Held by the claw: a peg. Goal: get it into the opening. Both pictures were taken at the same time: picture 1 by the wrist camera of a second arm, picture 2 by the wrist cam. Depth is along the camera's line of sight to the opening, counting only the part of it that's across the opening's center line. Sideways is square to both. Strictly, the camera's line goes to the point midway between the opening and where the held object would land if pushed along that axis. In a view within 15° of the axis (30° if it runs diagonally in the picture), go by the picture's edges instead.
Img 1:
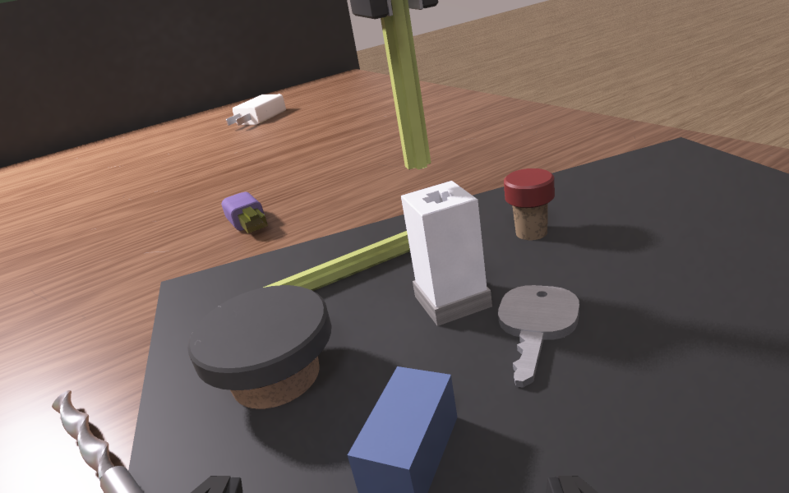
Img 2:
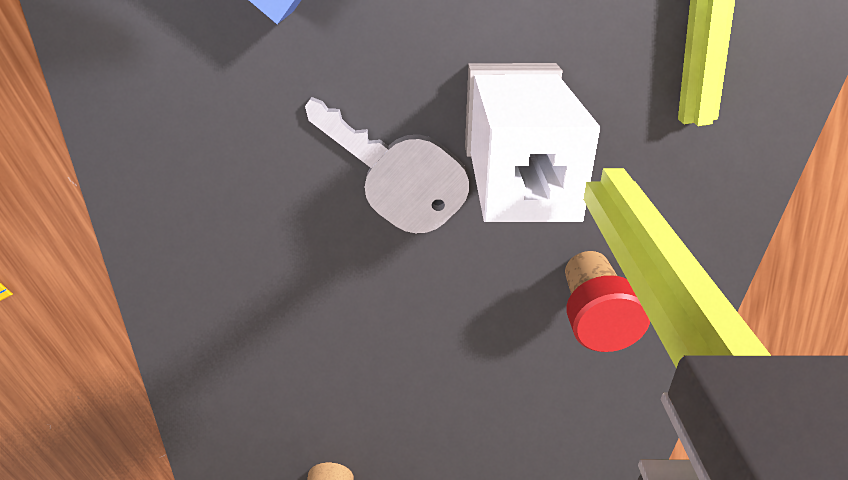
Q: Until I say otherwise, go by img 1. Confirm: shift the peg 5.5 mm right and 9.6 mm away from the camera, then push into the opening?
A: Not yet. That move goes the wrong way. Shift the peg 5.5 mm right and 9.6 mm towards the camera. Then guide it straight in.
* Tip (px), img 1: [418, 165]
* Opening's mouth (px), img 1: [437, 196]
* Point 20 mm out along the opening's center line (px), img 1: [430, 144]
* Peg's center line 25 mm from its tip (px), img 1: [407, 98]
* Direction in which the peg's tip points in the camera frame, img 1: [0.16, 0.87, 0.46]
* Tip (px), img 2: [608, 189]
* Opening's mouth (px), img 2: [539, 177]
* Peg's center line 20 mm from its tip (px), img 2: [646, 247]
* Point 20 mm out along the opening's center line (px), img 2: [561, 228]
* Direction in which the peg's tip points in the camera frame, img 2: [0.00, -0.53, 0.85]
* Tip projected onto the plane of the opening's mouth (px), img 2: [594, 168]
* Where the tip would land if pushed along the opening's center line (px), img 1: [421, 188]
